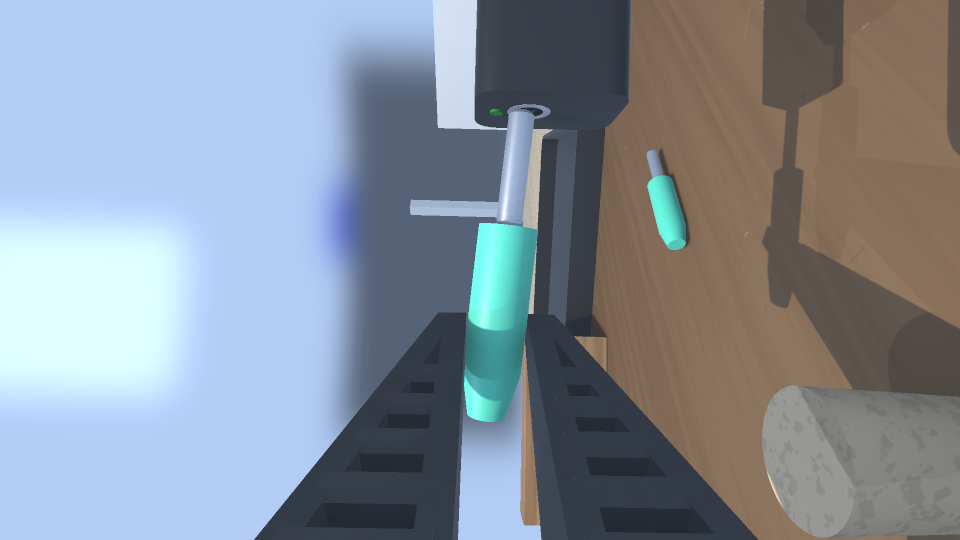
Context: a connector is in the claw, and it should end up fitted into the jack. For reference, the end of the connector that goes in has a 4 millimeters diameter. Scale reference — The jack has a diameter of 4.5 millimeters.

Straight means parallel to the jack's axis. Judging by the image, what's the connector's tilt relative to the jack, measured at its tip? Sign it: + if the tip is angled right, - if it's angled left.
5.4°
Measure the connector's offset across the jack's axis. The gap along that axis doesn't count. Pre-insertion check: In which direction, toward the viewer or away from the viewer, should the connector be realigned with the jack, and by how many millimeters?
Away from the viewer, 1.0 mm
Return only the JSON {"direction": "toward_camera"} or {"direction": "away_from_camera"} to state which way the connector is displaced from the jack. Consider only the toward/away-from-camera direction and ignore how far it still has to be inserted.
{"direction": "toward_camera"}
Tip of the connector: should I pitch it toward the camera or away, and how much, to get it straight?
Away, 1.6°
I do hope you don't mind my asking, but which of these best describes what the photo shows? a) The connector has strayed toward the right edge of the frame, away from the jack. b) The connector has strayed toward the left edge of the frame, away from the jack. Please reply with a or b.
b
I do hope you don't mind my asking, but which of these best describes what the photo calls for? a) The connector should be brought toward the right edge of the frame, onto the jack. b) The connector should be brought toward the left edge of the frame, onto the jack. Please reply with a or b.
a
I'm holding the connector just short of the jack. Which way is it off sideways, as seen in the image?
Left.
